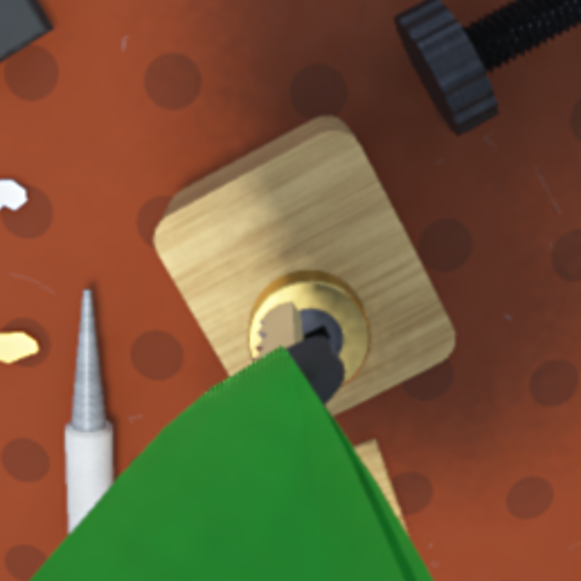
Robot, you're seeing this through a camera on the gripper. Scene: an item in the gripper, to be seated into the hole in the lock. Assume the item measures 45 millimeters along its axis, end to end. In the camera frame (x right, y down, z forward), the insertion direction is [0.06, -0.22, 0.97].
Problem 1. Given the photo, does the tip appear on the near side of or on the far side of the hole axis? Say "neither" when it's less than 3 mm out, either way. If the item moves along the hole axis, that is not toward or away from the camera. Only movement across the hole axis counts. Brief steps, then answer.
Tip at x=277, y=313, hole at x=309, y=340
Gap along the axis ≈ 19.4 mm
Pushed straight in, it lands at x=277, y=281
Its miss has a component of 60.9 px to the near side
Scale that way ≈ 4.82 px/mm
Offset = 60.9 / 4.82 = 12.6 mm
=> near side

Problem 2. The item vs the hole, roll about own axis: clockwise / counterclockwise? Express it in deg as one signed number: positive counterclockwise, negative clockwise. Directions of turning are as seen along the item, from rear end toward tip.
+5

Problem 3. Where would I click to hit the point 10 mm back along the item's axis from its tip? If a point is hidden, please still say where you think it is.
x=277, y=332

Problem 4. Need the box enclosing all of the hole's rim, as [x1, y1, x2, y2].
[287, 324, 331, 356]

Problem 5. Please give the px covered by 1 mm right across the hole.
5.0

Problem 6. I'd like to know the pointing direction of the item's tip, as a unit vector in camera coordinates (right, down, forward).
[0.06, -0.22, 0.97]

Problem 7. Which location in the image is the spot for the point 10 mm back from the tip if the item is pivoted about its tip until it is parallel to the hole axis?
x=277, y=332
